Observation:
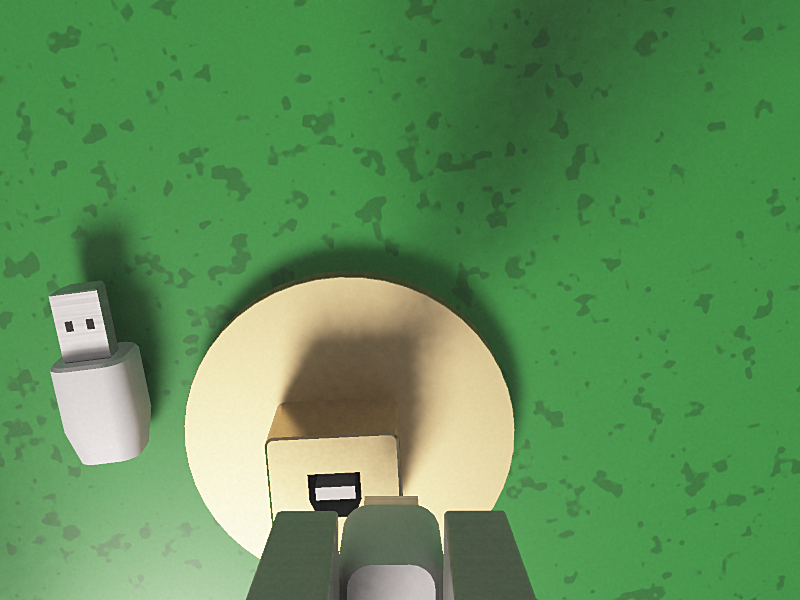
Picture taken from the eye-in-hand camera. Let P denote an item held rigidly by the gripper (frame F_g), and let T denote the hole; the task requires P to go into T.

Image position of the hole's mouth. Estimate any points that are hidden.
[335, 495]
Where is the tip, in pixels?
[391, 518]
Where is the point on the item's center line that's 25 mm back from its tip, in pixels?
[391, 589]
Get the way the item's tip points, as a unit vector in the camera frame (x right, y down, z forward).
[-0.01, -0.11, 0.99]
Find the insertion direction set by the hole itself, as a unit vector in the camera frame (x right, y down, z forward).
[-0.01, -0.25, 0.97]
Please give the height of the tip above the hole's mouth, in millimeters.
9.8 mm
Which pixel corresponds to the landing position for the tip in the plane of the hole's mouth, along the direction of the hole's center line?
[391, 489]
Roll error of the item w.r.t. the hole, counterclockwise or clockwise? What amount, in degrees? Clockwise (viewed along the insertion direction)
Clockwise, 2.9°
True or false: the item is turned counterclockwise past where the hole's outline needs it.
False
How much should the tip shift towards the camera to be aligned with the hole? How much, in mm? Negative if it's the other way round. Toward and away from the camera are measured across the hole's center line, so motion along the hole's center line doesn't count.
-1.6
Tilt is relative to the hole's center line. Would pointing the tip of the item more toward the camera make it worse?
No
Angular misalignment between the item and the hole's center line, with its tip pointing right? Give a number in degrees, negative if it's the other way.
0.6
